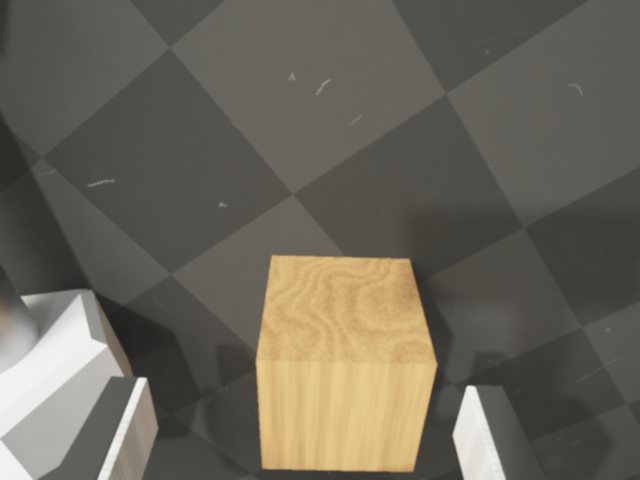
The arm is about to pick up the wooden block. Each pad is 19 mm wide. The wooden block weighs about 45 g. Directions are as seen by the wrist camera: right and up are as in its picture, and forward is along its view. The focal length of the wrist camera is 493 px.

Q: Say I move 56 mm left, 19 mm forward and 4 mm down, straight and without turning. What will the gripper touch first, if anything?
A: The wooden block

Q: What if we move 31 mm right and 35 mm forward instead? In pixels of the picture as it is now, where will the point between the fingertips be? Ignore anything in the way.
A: (407, 369)

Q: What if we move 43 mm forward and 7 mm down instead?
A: (310, 385)
